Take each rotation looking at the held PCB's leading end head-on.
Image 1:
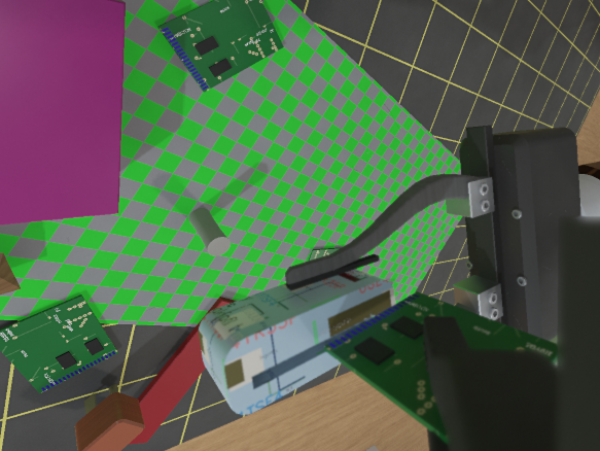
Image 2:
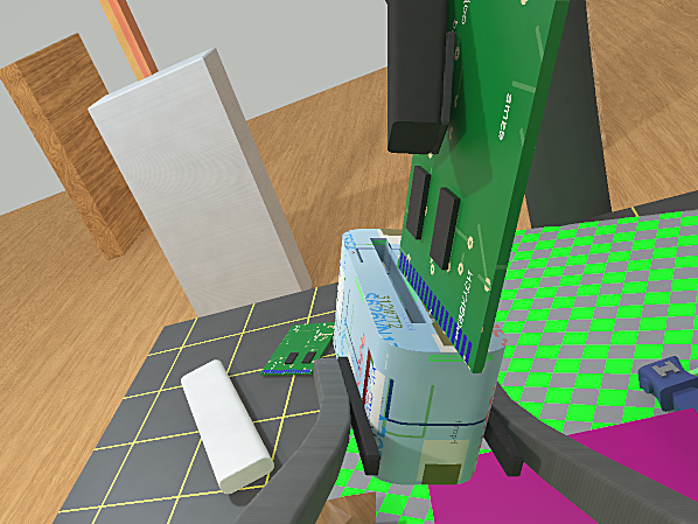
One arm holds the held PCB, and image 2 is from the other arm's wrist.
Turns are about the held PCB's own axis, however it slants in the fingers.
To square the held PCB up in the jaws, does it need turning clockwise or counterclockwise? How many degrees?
counterclockwise, 13°
